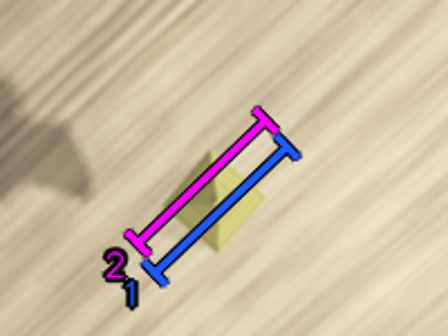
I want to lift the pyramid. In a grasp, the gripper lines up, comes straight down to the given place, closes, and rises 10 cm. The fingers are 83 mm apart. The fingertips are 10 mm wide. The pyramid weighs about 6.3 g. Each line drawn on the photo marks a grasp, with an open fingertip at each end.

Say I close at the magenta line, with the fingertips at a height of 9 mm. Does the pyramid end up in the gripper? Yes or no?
No
